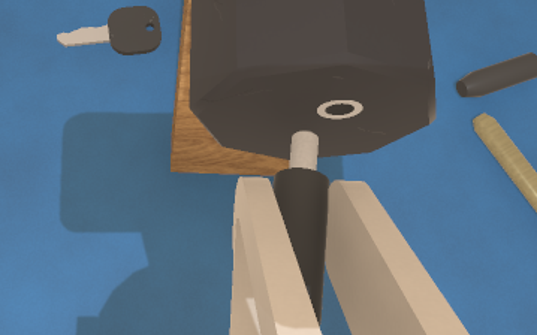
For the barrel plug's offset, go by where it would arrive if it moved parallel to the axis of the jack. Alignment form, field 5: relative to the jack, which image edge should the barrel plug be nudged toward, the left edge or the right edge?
Right edge
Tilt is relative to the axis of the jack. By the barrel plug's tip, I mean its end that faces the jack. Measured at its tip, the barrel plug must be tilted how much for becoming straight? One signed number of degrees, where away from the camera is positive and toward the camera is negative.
-10°
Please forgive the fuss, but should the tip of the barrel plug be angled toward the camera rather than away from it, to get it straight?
Yes
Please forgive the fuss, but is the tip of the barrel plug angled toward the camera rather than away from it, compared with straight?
No
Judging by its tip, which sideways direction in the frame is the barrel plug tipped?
Right
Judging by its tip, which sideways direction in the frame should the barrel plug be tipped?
Left
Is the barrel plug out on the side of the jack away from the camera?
Yes
